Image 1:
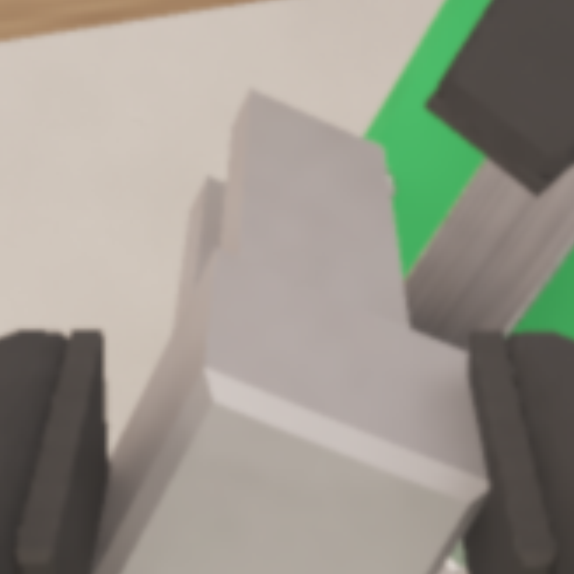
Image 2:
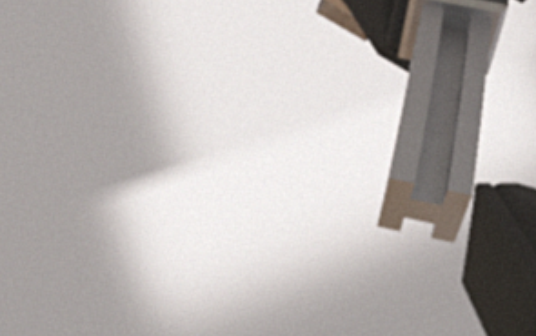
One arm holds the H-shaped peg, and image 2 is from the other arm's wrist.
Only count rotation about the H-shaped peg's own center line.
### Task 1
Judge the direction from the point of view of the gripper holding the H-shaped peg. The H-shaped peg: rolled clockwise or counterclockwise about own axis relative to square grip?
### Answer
Clockwise
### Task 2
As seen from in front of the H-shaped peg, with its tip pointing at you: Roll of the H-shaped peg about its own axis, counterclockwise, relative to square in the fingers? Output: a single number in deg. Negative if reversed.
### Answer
+25
